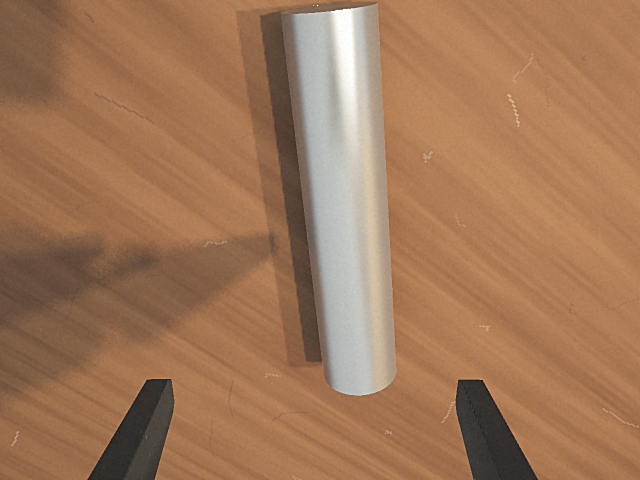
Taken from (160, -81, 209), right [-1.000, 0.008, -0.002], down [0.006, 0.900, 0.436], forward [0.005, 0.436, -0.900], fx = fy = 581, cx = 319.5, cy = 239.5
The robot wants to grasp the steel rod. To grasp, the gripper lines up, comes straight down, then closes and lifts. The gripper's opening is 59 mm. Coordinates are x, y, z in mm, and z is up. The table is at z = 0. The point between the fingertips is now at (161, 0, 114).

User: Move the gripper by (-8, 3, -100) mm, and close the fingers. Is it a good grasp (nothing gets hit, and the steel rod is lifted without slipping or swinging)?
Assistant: Yes

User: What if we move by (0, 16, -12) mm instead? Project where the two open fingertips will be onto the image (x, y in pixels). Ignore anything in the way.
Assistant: (192, 408) and (439, 408)

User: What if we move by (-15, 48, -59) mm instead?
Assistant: (275, 386) and (451, 386)

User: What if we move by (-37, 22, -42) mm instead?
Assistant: (341, 352) and (545, 353)

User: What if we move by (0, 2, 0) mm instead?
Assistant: (174, 397) and (455, 397)

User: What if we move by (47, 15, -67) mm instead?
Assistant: (81, 289) and (263, 289)
